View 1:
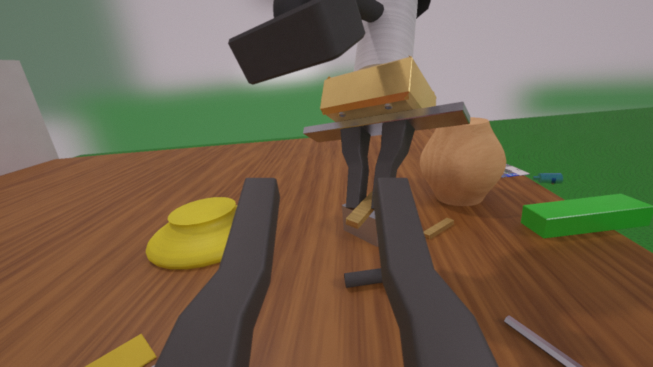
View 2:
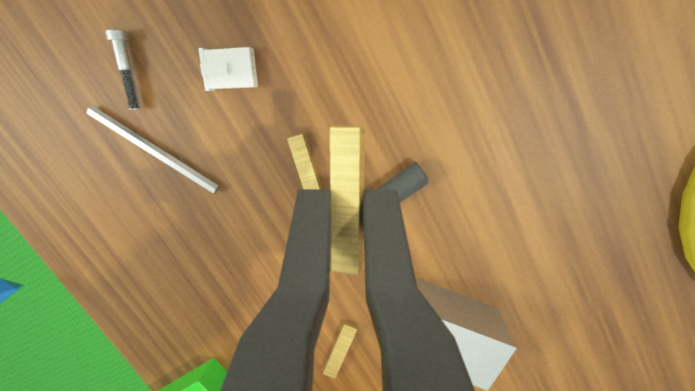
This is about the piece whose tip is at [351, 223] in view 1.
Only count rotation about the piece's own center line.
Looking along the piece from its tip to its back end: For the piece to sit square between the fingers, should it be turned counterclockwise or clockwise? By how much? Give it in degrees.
19° counterclockwise
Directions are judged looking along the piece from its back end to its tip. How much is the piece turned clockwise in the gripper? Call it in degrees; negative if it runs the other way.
-19
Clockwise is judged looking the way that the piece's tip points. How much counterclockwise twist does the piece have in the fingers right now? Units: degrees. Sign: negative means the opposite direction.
19
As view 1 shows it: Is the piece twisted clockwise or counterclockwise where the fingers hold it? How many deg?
19° clockwise
